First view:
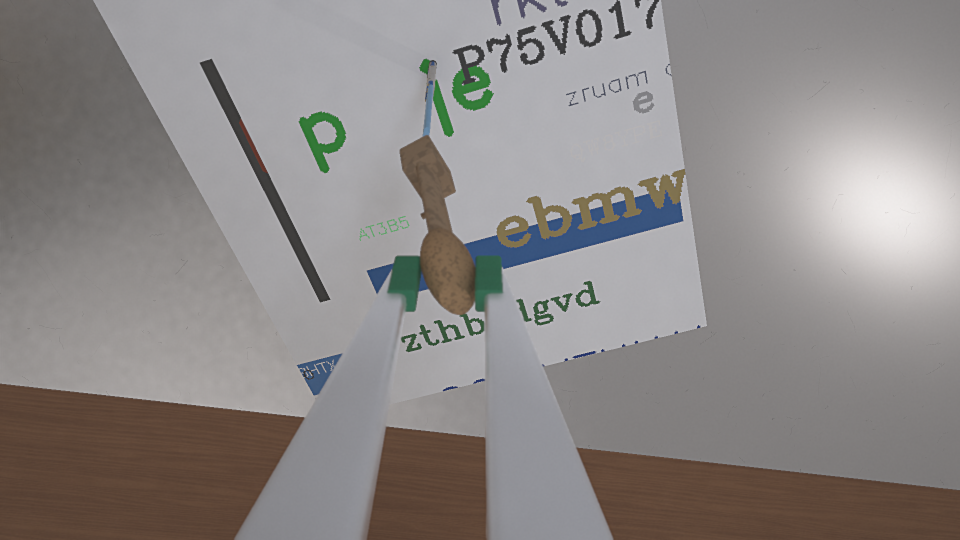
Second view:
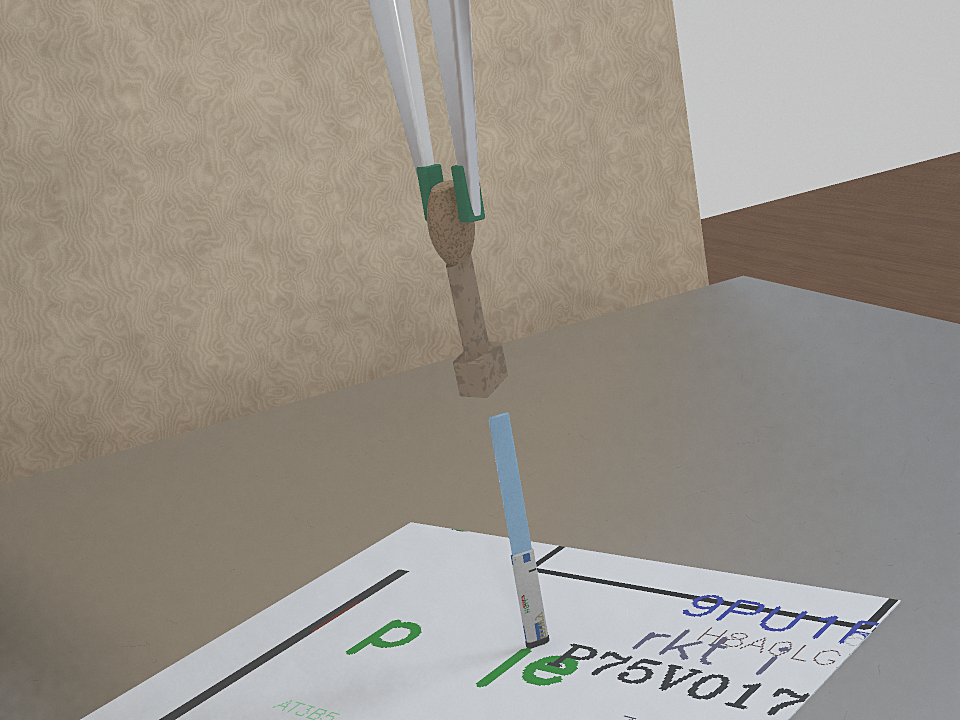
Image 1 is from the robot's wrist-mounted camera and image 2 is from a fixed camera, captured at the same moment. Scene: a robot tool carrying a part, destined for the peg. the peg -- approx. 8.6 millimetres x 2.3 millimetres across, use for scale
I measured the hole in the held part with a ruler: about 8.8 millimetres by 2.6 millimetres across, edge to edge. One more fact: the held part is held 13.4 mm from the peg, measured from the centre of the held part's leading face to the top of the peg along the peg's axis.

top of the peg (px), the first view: (425, 137)
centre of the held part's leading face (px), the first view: (425, 161)
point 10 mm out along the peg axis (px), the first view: (425, 147)
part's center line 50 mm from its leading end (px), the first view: (441, 237)
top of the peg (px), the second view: (498, 415)
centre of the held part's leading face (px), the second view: (484, 385)
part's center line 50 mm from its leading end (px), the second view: (459, 265)
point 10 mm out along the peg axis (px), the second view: (494, 391)
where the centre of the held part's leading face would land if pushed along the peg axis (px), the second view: (490, 419)
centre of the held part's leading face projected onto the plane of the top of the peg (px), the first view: (426, 147)
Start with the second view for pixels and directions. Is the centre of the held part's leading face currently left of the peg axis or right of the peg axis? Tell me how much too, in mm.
left, 3.4 mm
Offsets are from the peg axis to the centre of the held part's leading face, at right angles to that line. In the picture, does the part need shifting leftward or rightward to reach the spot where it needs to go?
It needs shifting rightward.
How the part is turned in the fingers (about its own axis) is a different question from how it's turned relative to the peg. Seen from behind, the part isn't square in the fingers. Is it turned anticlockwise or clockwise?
anticlockwise
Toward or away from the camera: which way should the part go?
Away from the camera
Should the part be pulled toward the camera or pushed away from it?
pushed
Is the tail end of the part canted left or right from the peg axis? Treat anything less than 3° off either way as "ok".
ok
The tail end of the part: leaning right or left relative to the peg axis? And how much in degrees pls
left, 1°
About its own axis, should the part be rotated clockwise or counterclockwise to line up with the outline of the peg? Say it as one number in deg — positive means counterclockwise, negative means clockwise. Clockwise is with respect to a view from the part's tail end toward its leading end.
-38
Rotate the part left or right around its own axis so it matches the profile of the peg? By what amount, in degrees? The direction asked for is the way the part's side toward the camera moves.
left, 38°
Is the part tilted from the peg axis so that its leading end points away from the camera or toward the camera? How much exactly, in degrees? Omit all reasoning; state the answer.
away, 10°
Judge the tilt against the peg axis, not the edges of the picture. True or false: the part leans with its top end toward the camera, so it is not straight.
True
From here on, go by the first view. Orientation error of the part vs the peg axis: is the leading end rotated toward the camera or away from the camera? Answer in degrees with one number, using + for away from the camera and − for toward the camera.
-5
